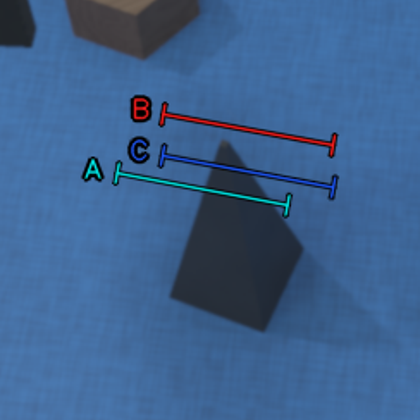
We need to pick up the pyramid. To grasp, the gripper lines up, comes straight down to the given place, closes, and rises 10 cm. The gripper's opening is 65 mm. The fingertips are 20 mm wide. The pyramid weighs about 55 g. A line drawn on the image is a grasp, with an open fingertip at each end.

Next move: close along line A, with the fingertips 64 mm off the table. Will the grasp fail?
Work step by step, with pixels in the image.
Open fingertips: [117, 173] and [287, 205]
Way in: clear.
The fingers overlap it by 31 mm from their tips.
Width at the pads: 17 mm
Once gripped, the pads press on it about 10° from head-on.
Weight: about 55 g
Center of mass: [234, 242], 0 mm horizontally from the middle of where it's gripped
The pads can hold that.
Answer: No
